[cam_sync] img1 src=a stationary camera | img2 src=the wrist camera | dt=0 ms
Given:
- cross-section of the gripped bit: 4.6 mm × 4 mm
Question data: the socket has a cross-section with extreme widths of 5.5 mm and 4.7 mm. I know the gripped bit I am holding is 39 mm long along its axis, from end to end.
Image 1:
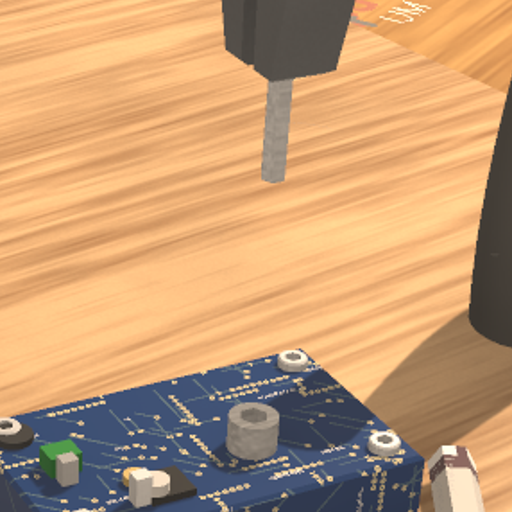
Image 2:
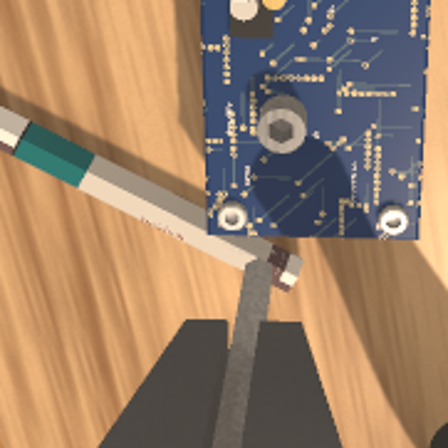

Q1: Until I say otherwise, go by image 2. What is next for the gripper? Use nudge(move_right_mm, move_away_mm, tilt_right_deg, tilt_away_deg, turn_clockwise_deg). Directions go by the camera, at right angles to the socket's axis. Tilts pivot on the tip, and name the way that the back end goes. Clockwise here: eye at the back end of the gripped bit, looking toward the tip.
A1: nudge(0.0, 0.1, 0, 0, 0)
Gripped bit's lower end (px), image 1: (272, 178)
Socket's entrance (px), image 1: (254, 415)
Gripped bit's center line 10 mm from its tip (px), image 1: (277, 122)
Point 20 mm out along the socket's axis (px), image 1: (261, 318)
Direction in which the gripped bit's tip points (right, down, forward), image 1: [-0.04, 0.83, 0.55]
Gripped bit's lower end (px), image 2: (259, 269)
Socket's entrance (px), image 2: (281, 131)
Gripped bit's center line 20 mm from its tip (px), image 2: (245, 358)
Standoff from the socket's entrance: 46.9 mm
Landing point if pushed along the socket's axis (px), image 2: (281, 130)
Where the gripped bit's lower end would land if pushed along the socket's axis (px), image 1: (253, 415)
